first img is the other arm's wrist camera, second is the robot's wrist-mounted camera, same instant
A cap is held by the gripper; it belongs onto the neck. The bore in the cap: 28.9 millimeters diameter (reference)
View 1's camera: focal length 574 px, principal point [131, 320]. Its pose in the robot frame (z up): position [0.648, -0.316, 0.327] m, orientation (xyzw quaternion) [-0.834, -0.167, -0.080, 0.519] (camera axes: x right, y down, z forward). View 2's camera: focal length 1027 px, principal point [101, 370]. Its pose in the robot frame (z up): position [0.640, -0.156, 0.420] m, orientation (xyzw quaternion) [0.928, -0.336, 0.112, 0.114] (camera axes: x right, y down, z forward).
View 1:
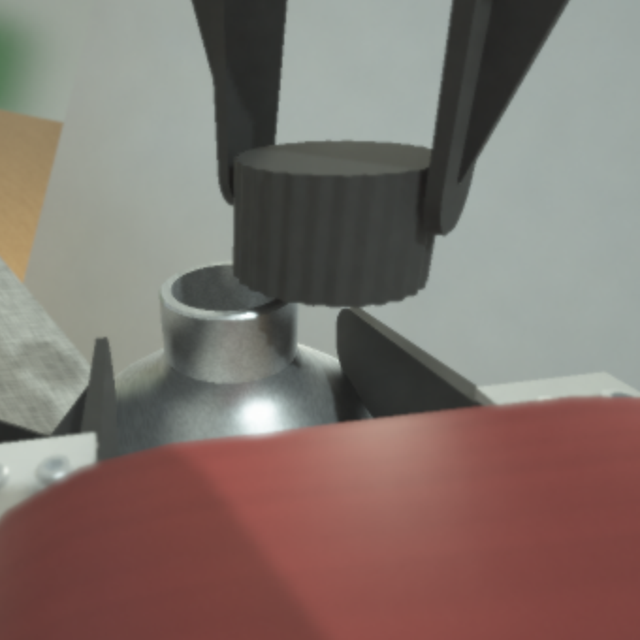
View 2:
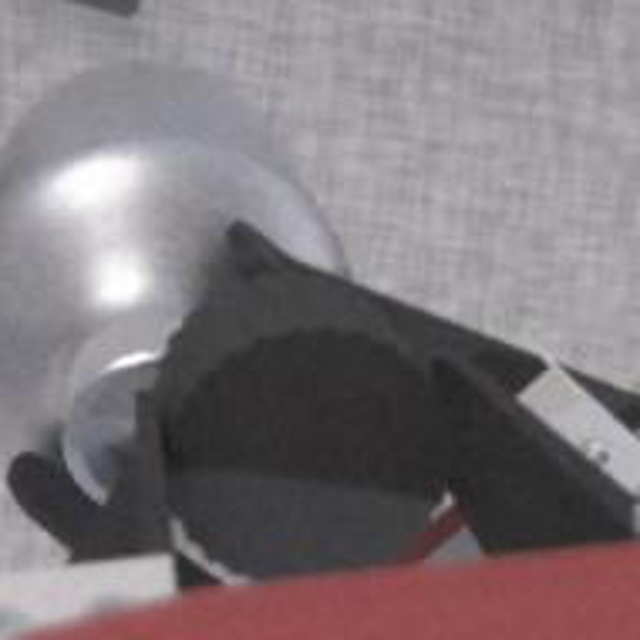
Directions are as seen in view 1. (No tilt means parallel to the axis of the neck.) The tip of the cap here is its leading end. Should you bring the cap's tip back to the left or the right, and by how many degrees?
The right, 3°
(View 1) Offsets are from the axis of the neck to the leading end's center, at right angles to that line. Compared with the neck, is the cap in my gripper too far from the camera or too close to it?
It's too close to the camera.
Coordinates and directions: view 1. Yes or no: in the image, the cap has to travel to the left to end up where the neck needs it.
Yes
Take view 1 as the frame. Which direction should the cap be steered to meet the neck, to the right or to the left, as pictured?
It should be steered to the left.
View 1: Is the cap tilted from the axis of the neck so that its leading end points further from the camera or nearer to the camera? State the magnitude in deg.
3° nearer
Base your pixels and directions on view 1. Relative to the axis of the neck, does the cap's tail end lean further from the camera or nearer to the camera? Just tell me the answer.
further
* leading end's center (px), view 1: [325, 270]
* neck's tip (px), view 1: [226, 285]
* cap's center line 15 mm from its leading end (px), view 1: [333, 188]
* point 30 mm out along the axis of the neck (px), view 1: [219, 126]
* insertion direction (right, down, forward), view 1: [0.11, 0.89, 0.45]
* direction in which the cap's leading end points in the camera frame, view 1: [0.06, 0.91, 0.42]
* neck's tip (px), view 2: [158, 441]
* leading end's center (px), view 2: [278, 393]
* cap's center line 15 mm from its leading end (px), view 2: [299, 443]
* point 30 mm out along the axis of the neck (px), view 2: [169, 573]
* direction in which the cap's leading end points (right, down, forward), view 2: [-0.01, -0.38, 0.93]
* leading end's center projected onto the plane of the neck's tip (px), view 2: [275, 381]
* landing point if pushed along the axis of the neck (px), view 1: [324, 287]
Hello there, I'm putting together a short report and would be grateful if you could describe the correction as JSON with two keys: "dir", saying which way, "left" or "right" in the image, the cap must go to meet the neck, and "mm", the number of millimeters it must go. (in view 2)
{"dir": "left", "mm": 17}
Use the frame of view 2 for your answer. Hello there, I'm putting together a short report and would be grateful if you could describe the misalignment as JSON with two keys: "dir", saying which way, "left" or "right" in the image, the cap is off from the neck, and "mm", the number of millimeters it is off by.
{"dir": "right", "mm": 17}
